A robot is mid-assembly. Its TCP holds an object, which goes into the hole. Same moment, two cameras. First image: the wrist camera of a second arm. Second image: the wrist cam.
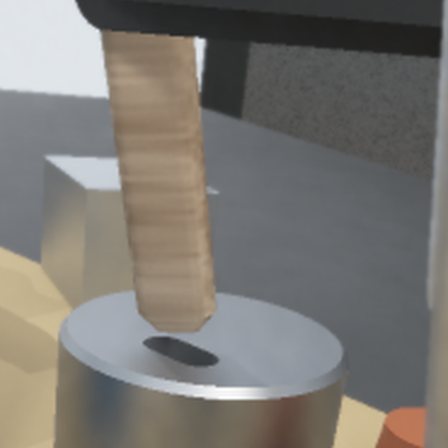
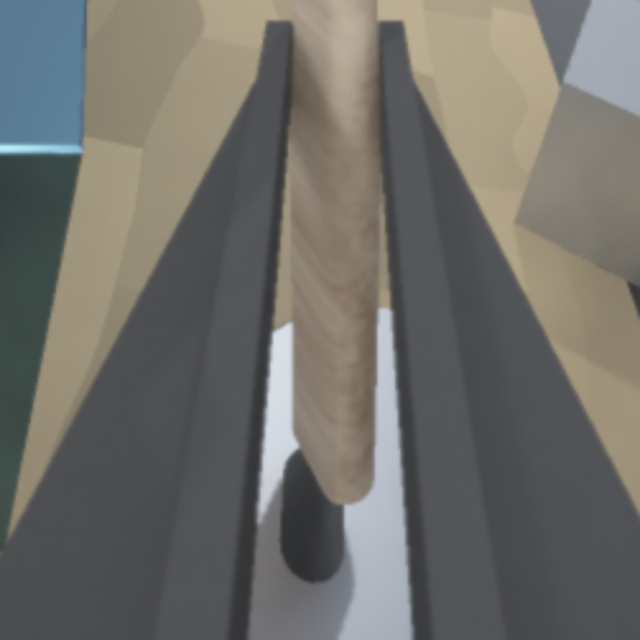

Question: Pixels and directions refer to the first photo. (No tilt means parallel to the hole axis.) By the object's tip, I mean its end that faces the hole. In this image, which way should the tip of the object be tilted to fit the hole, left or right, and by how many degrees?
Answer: Left, 11 degrees
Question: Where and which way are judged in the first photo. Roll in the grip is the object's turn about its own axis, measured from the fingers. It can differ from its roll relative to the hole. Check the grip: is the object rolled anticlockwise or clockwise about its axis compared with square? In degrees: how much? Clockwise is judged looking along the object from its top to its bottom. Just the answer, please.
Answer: anticlockwise, 30°
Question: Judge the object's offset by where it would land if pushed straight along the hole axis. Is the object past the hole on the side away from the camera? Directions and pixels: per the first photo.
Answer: Yes
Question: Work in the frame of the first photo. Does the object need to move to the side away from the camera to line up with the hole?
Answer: No
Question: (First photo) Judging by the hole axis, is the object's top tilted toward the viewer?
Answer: yes
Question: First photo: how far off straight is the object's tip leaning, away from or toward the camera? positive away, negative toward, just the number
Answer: +8°
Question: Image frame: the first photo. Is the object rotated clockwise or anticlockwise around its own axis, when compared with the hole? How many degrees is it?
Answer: anticlockwise, 29°
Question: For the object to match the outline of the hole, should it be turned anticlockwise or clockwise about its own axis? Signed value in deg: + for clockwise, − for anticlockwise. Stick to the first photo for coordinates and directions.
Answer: 29
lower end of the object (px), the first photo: (178, 327)
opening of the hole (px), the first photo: (180, 350)
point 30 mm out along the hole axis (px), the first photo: (196, 202)
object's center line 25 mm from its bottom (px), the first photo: (166, 209)
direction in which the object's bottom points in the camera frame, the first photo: [0.08, 0.87, 0.49]
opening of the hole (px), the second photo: (312, 509)
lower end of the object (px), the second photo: (331, 471)
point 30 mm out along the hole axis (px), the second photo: (363, 348)
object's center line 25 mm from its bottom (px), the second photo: (333, 327)
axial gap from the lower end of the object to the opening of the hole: 3.8 mm
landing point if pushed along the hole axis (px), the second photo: (325, 490)
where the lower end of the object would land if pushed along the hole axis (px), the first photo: (177, 344)
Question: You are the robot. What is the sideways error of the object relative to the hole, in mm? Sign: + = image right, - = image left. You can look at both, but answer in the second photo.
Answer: +0.9 mm
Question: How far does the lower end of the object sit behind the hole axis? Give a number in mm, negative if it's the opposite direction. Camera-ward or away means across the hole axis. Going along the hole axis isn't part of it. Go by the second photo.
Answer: 3.2
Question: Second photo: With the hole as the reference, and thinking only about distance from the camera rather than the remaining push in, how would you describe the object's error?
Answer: Further from the camera than the target
